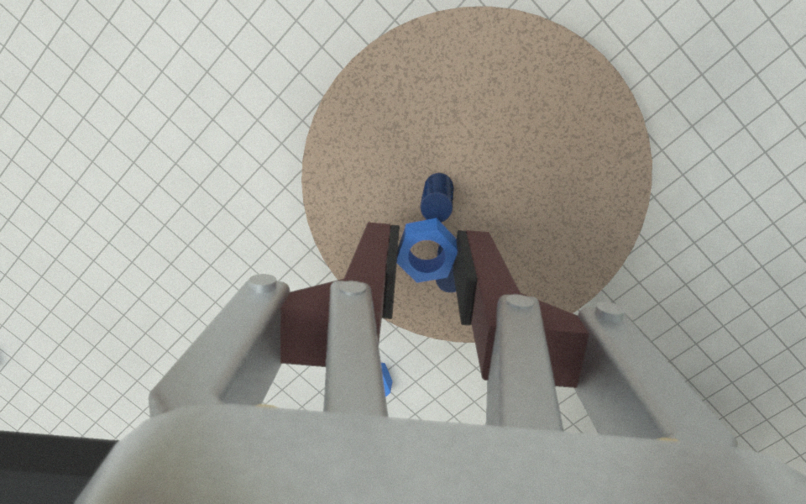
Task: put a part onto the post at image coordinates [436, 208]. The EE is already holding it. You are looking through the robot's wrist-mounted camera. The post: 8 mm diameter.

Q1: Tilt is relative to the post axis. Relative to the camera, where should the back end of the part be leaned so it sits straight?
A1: Toward the camera
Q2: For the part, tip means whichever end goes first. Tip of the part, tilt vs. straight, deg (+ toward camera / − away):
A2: 4°
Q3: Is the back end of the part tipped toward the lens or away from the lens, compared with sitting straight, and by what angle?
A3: Away from the lens, 4°
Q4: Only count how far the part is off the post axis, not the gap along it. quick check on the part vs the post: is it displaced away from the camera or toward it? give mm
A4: away from the camera, 9 mm
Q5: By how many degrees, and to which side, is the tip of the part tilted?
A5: 4° to the left
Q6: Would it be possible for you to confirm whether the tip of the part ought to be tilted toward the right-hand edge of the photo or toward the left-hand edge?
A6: It ought to be tilted toward the right-hand edge.
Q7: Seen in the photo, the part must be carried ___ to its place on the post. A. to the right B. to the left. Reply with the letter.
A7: A
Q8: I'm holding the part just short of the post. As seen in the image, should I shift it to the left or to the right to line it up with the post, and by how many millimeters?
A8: To the right, 1 mm
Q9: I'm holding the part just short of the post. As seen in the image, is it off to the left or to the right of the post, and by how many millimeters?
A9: To the left, 1 mm
